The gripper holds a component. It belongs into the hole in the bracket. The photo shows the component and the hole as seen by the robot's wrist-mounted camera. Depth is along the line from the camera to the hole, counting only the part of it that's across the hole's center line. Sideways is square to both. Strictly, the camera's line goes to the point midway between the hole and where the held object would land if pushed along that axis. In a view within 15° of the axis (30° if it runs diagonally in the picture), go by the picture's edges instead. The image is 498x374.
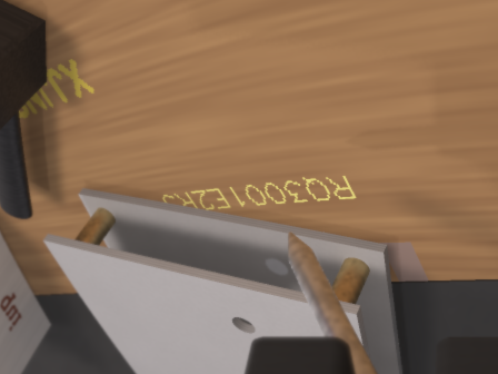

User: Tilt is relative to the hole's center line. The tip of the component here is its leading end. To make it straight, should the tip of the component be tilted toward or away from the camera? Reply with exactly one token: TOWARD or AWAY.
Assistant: TOWARD

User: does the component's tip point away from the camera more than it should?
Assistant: yes

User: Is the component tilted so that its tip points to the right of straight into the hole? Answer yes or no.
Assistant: no

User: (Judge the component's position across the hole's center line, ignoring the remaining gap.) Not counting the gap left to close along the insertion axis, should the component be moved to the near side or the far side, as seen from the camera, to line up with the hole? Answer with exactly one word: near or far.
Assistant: far
